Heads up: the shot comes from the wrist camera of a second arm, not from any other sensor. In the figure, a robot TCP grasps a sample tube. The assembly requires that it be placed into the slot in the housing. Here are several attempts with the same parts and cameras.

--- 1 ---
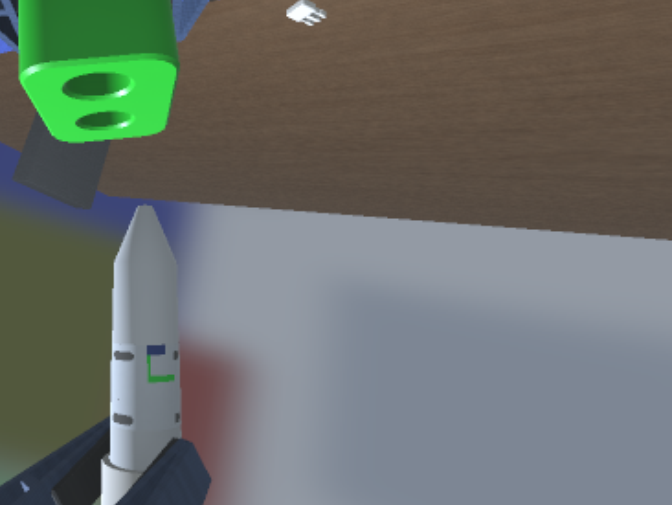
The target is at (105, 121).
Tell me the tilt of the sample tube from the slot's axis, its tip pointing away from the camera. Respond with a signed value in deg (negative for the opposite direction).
3

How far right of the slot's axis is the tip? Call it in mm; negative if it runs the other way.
8.0
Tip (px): (145, 206)

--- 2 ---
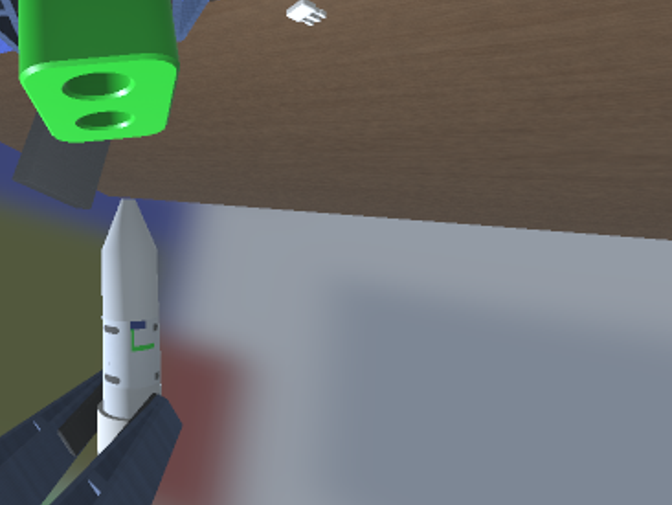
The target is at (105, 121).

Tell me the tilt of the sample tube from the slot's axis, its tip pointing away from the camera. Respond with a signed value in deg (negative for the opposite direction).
-7

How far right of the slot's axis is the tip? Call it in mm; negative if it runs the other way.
4.3
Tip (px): (128, 199)

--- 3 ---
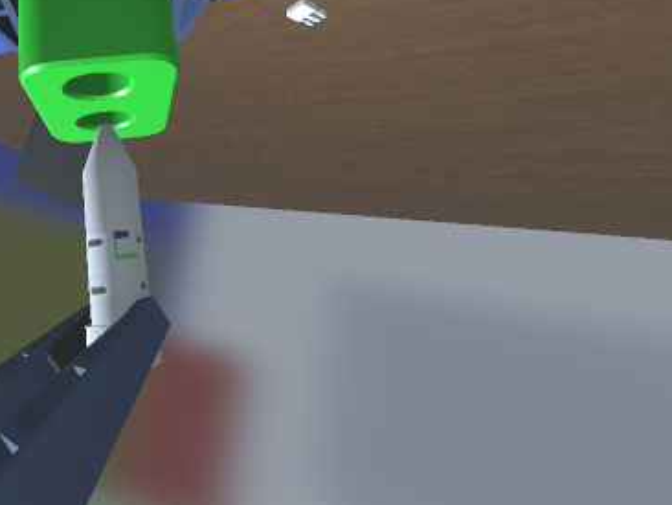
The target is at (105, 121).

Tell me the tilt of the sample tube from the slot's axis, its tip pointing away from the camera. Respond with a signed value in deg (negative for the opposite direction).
0

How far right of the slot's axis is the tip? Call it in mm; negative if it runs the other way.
0.0
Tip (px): (105, 125)

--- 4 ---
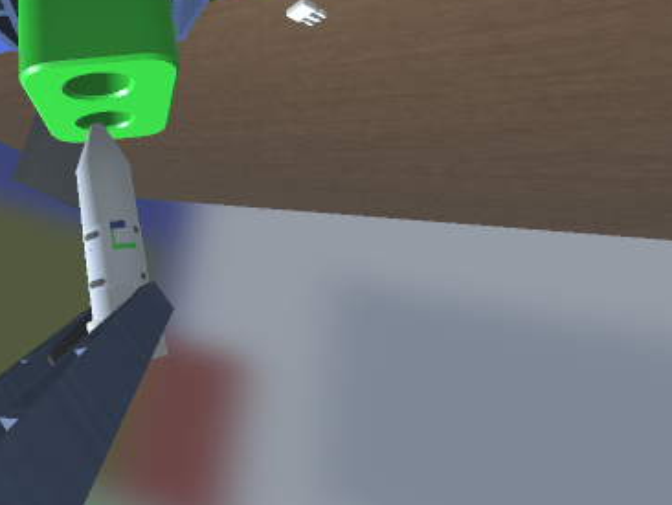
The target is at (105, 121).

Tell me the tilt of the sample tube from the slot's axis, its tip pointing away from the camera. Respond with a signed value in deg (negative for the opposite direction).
7

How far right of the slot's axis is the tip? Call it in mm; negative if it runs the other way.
-2.4
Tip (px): (96, 125)

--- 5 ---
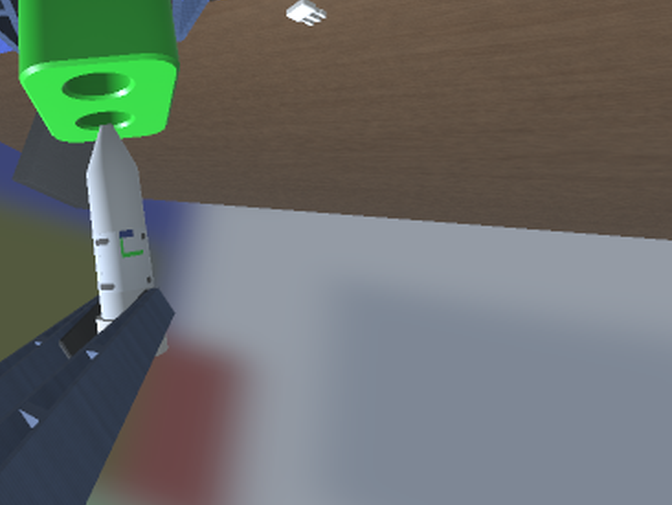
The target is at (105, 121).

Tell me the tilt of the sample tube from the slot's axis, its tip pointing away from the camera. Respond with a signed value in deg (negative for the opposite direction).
-6

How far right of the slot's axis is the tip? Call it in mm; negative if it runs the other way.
0.2
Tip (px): (106, 125)

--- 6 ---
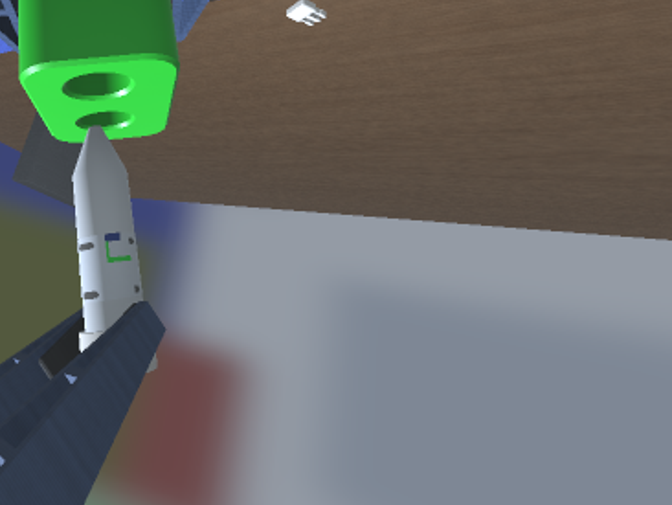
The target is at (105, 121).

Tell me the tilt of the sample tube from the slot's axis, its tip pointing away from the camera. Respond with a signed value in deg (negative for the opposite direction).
1

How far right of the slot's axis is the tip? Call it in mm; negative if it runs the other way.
-2.9
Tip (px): (95, 127)

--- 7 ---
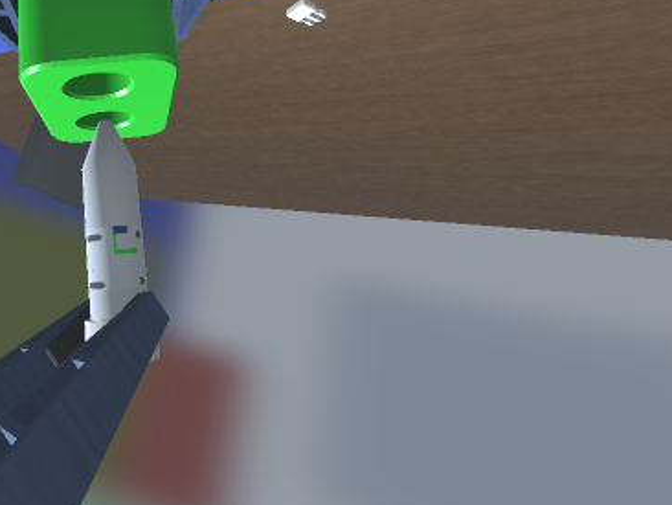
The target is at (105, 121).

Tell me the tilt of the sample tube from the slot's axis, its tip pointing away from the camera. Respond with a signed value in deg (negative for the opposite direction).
0

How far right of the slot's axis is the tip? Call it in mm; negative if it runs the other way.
0.0
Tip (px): (105, 121)

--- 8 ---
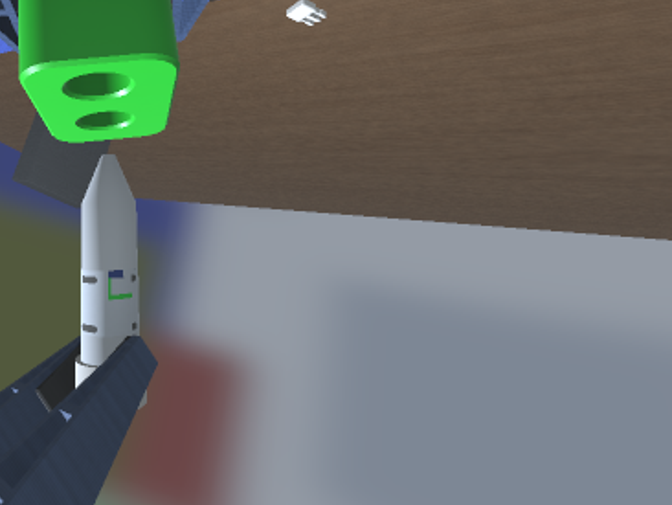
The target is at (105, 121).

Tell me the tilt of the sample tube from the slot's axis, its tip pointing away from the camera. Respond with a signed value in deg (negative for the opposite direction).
-5

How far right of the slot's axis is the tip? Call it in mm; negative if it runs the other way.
0.1
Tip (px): (108, 155)
